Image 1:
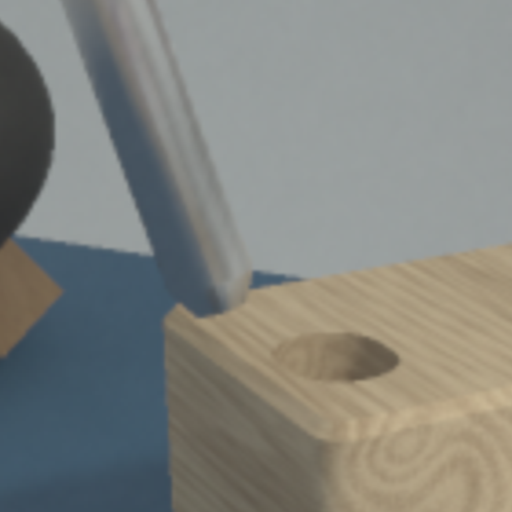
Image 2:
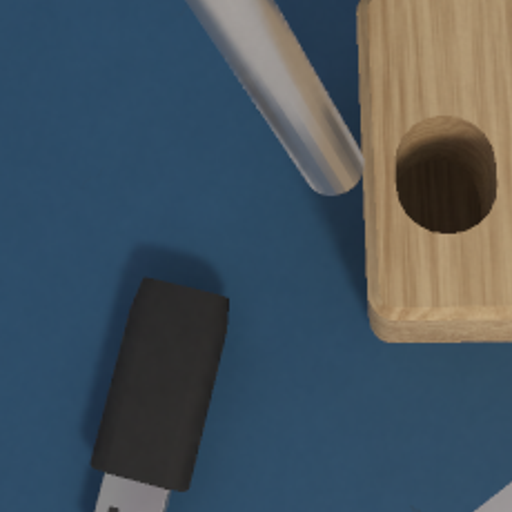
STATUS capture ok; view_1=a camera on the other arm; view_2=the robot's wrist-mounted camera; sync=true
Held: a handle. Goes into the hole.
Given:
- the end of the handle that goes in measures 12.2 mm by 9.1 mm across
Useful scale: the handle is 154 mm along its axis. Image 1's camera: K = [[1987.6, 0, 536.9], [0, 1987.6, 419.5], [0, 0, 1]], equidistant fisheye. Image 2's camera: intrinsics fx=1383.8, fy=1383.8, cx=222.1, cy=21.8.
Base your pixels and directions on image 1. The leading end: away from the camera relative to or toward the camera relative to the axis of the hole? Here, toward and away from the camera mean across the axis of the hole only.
Toward
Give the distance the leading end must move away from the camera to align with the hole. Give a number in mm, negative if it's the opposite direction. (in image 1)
8
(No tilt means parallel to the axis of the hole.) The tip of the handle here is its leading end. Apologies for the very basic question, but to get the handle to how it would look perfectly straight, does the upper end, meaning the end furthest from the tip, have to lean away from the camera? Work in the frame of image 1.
No
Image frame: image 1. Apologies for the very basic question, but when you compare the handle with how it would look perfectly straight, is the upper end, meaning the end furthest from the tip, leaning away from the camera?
Yes
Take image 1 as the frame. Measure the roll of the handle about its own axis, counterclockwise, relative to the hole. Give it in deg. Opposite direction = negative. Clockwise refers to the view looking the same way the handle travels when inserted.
25
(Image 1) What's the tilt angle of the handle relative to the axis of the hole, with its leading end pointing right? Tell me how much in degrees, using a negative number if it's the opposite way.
19
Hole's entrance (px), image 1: [335, 356]
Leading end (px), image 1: [221, 308]
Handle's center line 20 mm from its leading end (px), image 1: [166, 161]
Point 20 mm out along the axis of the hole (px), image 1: [333, 211]
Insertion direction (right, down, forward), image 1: [-0.02, 0.92, 0.39]
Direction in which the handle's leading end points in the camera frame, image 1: [0.31, 0.91, 0.29]
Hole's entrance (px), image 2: [445, 174]
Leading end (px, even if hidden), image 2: [337, 170]
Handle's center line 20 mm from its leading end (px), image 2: [298, 109]
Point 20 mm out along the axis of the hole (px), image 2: [452, 147]
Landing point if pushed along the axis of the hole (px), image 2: [338, 182]
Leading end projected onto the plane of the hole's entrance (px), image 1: [223, 381]
